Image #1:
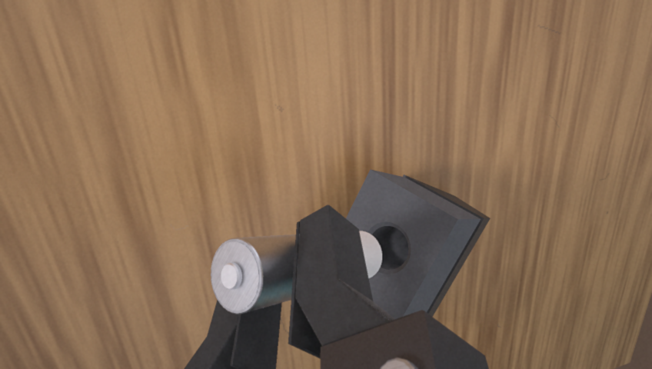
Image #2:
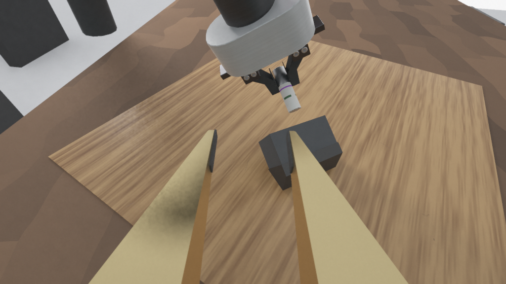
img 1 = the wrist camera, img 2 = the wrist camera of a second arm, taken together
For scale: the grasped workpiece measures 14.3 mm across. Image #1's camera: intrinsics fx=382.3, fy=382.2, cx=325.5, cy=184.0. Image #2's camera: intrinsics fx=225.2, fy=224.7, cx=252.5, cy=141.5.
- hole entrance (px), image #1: (386, 247)
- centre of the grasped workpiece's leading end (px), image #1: (360, 254)
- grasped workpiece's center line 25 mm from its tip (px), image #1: (311, 263)
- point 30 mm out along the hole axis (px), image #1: (338, 254)
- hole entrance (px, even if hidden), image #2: (301, 125)
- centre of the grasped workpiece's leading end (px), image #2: (295, 110)
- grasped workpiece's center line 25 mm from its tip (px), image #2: (286, 89)
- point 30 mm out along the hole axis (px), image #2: (291, 99)
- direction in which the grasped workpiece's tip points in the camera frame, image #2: [0.36, 0.93, -0.11]
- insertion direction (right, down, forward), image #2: [0.36, 0.93, -0.11]
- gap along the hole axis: 17.4 mm
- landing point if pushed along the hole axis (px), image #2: (301, 125)
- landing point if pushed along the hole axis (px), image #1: (385, 250)
